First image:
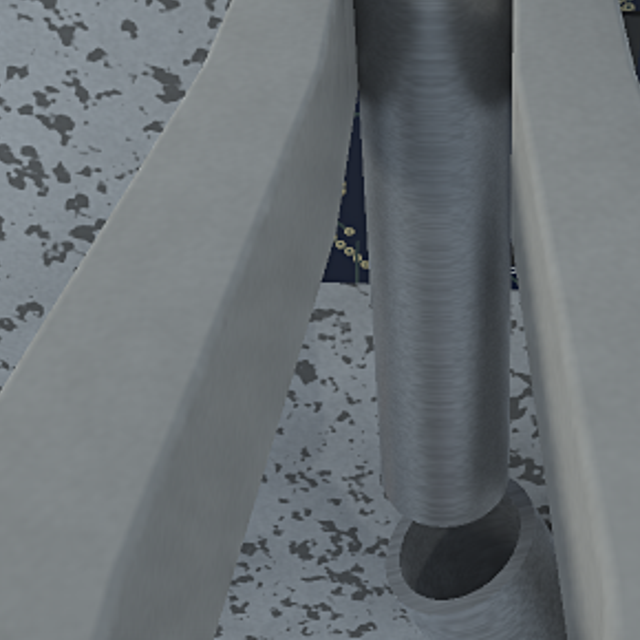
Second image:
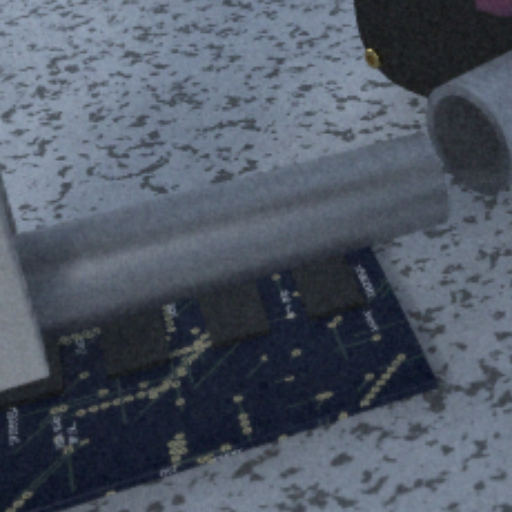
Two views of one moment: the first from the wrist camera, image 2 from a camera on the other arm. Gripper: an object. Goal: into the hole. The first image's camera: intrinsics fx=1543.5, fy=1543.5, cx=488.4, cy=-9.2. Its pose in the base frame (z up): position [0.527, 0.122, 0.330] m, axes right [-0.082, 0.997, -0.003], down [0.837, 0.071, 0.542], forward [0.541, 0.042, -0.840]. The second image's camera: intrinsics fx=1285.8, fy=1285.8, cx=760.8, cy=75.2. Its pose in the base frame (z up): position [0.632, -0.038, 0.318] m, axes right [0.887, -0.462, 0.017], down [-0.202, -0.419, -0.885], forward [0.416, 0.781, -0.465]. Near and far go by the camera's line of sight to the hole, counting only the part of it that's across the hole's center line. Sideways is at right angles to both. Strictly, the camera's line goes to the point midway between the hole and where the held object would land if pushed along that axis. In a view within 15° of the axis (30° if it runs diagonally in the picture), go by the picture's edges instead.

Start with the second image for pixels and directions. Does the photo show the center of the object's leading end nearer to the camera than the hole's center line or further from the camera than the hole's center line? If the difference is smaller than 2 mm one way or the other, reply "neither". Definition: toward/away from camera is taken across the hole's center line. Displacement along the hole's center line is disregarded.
further
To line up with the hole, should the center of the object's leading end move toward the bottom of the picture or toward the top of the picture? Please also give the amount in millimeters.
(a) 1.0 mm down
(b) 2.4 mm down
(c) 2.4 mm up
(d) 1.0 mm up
c
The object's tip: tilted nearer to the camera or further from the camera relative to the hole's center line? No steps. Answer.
nearer
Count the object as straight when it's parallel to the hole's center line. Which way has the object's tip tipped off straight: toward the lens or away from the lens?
Toward the lens, by 18°.
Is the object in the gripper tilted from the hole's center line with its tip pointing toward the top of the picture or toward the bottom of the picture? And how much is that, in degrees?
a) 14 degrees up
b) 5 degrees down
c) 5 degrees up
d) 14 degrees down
d
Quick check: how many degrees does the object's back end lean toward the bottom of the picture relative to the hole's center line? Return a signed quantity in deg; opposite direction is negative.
-14
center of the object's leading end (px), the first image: (445, 473)
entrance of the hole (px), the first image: (459, 540)
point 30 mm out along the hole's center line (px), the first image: (343, 363)
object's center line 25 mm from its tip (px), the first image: (441, 311)
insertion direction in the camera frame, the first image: [0.39, 0.78, 0.50]
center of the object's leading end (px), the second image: (431, 178)
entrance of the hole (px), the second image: (467, 139)
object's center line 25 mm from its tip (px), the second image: (258, 225)
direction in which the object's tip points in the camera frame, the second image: [0.85, -0.22, 0.49]
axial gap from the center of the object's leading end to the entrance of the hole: 6.6 mm
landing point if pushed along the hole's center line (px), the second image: (464, 159)
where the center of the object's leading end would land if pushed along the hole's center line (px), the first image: (468, 509)
